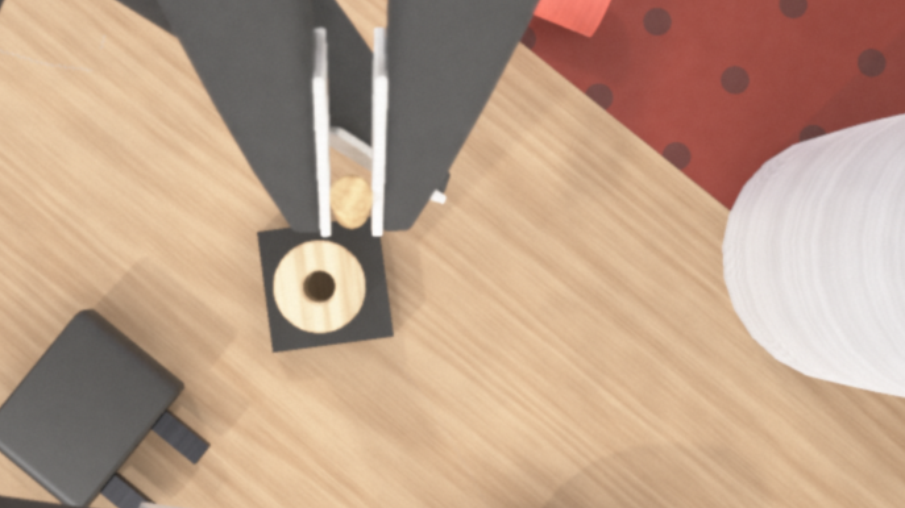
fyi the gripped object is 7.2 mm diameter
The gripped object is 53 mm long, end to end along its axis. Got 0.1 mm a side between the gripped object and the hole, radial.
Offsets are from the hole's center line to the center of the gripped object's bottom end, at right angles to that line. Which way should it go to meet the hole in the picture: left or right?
Left

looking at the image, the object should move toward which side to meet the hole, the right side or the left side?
the left side

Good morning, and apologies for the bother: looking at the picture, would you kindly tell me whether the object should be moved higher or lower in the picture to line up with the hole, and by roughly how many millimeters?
Lower, by 16.3 mm
